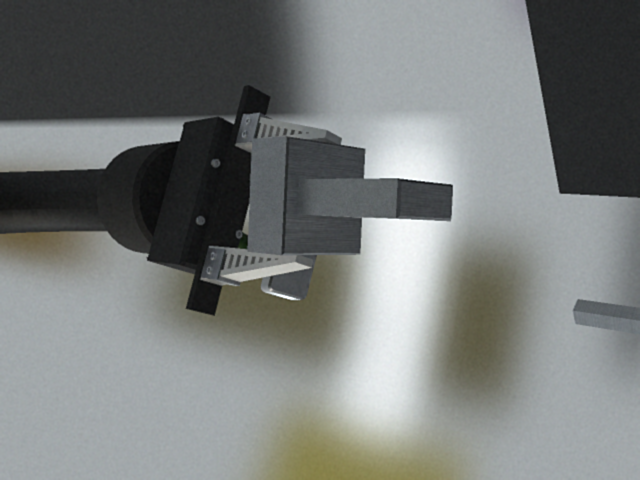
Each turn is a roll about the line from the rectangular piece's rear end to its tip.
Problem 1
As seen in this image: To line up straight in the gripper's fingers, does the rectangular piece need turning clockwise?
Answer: Yes
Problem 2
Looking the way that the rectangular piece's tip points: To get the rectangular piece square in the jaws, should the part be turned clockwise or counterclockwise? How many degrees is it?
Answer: Counterclockwise, 15°
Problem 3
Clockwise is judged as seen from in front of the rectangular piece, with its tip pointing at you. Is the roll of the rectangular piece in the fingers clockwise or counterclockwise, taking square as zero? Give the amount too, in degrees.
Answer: Counterclockwise, 15°
